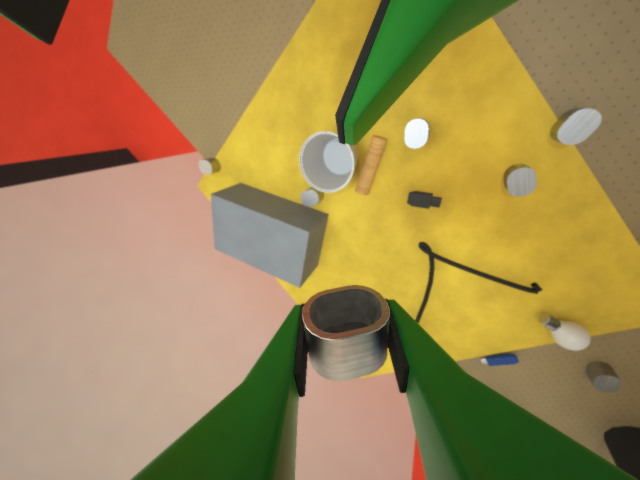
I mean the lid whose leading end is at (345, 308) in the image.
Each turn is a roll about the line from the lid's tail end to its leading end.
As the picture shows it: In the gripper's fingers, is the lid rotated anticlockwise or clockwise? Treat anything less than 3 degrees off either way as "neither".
anticlockwise
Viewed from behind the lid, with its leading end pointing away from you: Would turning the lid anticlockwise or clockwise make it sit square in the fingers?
anticlockwise
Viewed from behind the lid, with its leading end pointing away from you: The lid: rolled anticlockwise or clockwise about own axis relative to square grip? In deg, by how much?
12 degrees clockwise
